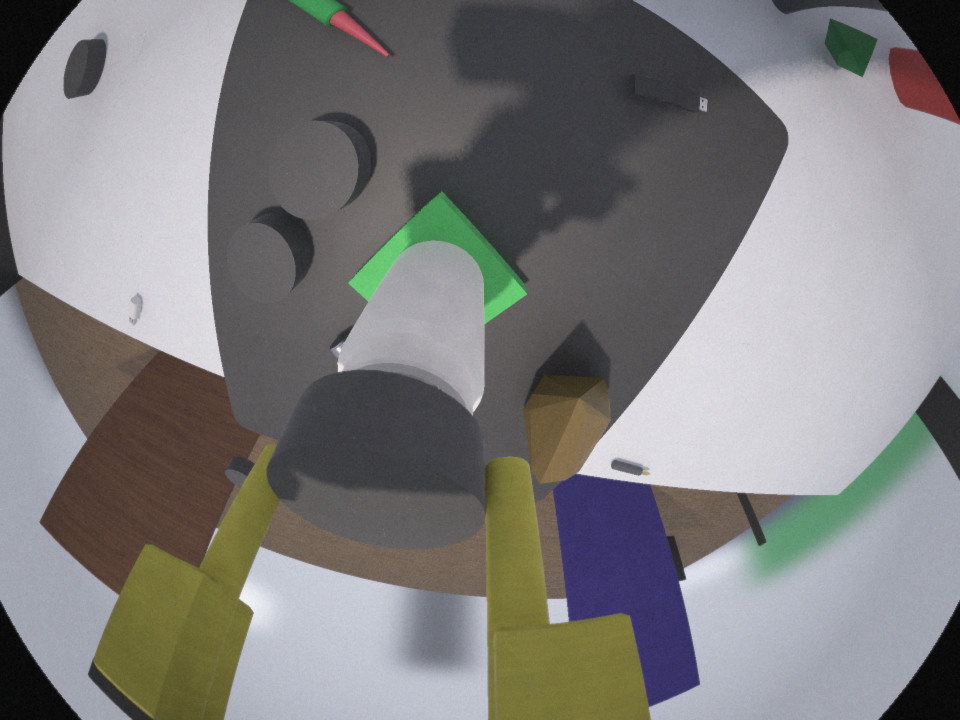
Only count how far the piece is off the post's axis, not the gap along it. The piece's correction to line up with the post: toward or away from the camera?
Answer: Away
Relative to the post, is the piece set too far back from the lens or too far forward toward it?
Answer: Too far forward toward the lens, 7.4 mm.
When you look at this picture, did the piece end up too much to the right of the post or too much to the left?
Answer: left
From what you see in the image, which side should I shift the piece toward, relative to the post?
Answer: The right
